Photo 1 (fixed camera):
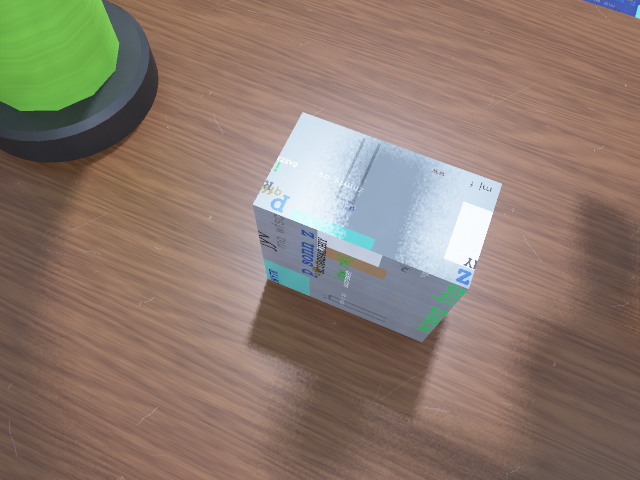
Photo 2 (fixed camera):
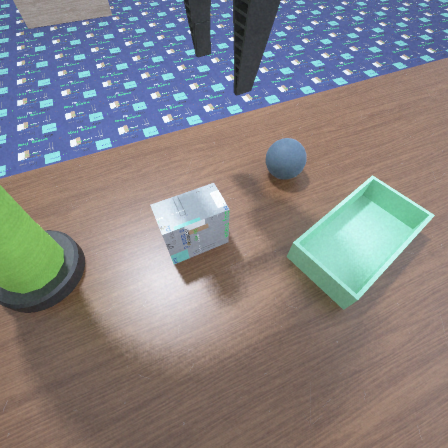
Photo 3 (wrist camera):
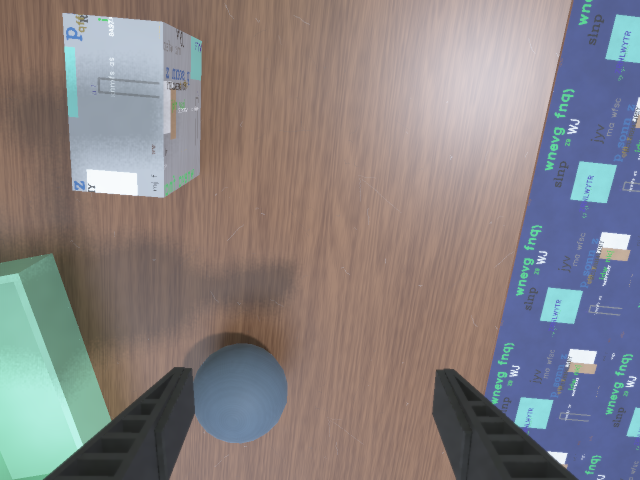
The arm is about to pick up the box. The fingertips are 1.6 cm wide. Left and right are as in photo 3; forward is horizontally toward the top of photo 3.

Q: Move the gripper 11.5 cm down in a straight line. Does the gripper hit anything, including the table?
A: No
